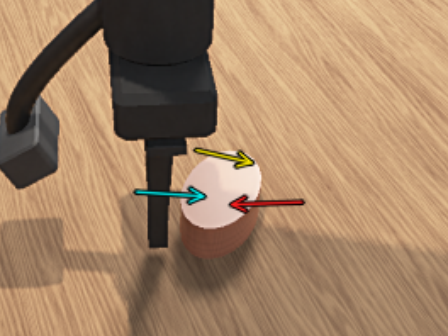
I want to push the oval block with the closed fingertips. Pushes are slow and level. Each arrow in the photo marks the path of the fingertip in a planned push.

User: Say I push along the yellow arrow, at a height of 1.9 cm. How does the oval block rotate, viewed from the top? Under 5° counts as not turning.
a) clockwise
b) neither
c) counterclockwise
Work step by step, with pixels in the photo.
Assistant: The push goes from [195, 150] to [251, 162].
In the photo, it goes mostly right.
The center of mass is at [220, 202]. Projected to the push's height, it's at [221, 194].
The push's line passes above the center of mass.
Pushing right, above the center of mass, turns it clockwise.
Answer: a
